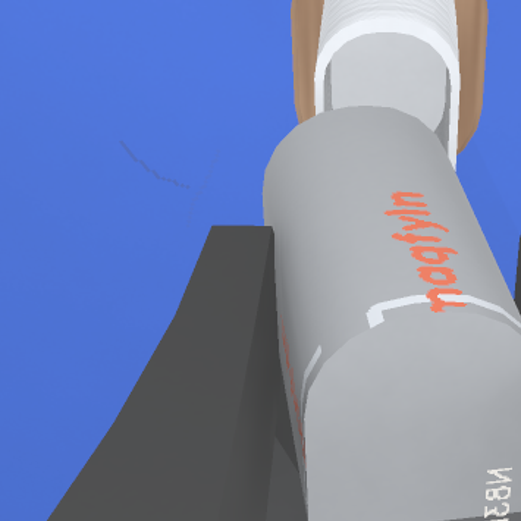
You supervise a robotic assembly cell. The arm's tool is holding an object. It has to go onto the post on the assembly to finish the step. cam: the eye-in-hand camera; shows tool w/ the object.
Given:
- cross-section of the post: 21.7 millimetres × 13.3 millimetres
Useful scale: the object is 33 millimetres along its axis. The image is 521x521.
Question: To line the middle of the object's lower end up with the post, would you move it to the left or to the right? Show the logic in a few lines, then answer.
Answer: Leading end at x=357, y=233, post at x=386, y=127
Gap along the axis ≈ 7.6 mm
Pushed straight on, it lands at x=360, y=189
Its miss has a component of 23.4 px to the left
Scale that way ≈ 10.51 px/mm
Offset = 23.4 / 10.51 = 2.2 mm
Answer: Right
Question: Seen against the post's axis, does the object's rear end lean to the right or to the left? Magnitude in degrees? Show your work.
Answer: Leading end at x=357, y=233
30 mm back along its center line: x=418, y=436
If it were straight, that would be at x=344, y=461
The difference has a component of 72.5 px to the right
At about 13.55 px/mm, that's 72.5 / 13.55 = 5.4 mm
Its rear end leans asin(5.4 / 30) = 10° that way, so its leading end points to the left
Answer: Right, 10°
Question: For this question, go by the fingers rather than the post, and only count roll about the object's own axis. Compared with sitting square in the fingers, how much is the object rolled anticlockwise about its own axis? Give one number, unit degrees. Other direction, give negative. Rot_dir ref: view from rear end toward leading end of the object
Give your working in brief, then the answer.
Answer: Across its leading end, its midline runs from x=264, y=240 to x=448, y=226
Square in the fingers, that would run from x=264, y=240 to x=448, y=226
So it's rolled about 0°
Answer: 0
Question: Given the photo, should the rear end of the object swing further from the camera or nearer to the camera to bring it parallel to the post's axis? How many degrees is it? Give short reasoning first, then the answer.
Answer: Leading end at x=357, y=233
30 mm back along its center line: x=418, y=436
If it were straight, that would be at x=344, y=461
The difference has a component of 22.6 px nearer to the camera
At about 9.8 px/mm, that's 22.6 / 9.8 = 2.3 mm
Its rear end leans asin(2.3 / 30) = 4° that way, so its leading end points further from the camera
Answer: Further, 4°
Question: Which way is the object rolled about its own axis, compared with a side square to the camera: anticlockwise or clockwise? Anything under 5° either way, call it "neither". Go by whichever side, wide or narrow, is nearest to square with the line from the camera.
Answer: Clockwise
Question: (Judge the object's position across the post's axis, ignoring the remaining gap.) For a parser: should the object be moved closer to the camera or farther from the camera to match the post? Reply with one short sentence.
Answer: It should be moved closer to the camera.
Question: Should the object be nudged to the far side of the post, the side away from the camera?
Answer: No
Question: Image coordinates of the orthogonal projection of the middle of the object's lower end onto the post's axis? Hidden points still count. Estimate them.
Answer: x=385, y=170
